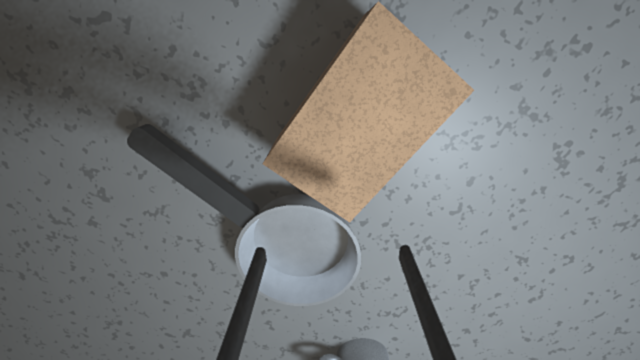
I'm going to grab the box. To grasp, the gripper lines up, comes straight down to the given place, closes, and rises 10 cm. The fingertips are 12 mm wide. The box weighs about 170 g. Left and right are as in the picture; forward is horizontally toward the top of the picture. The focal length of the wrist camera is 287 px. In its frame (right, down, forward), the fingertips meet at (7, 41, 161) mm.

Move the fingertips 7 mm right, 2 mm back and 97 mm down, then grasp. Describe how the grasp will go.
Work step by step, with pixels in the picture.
Open fingertips: (296, 184) and (381, 182)
Their height above the table: 34 mm
Way in: clear.
The fingers overlap it by 34 mm from their tips.
They meet a corner or a slope.
That's too steep for friction to hold.
Answer: It slips out as the fingers close.

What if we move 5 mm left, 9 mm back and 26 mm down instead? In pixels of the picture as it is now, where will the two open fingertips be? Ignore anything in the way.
(267, 239) and (379, 238)

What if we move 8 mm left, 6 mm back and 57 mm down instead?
(271, 210) and (369, 208)
